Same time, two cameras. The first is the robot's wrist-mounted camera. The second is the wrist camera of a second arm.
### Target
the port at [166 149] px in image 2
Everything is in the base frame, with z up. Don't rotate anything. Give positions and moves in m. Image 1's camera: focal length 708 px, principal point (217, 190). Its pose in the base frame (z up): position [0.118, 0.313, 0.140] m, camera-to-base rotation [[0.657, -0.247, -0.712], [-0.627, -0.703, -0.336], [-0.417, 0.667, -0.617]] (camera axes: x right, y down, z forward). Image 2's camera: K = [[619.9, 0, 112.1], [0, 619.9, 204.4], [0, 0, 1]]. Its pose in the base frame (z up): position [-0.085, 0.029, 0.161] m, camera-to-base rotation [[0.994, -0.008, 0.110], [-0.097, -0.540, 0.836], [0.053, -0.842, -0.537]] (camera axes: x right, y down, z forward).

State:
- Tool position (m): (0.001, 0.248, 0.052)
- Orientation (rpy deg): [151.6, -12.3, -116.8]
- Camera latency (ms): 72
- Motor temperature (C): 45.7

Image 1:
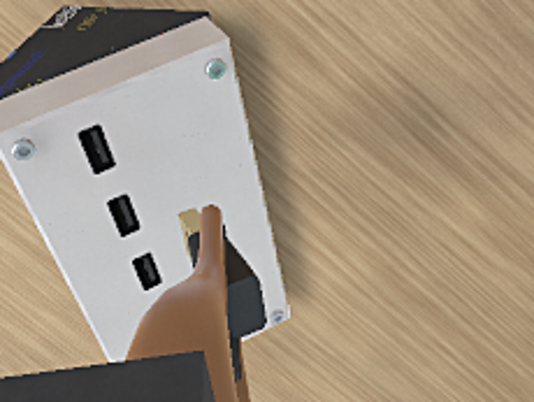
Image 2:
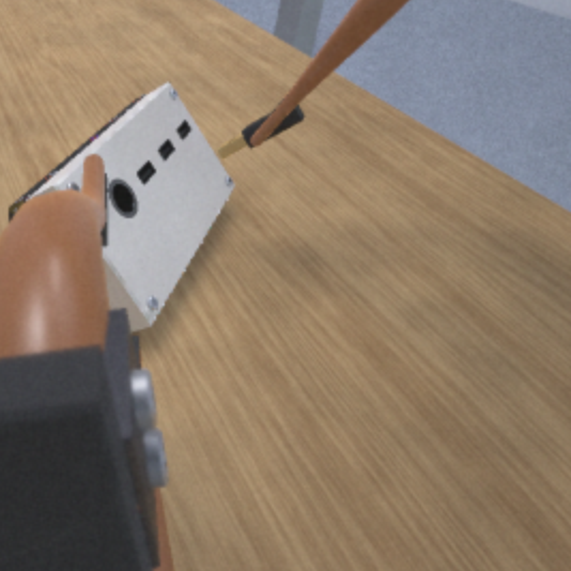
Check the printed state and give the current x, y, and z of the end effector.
(0.001, 0.248, 0.052)
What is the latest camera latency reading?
72 ms
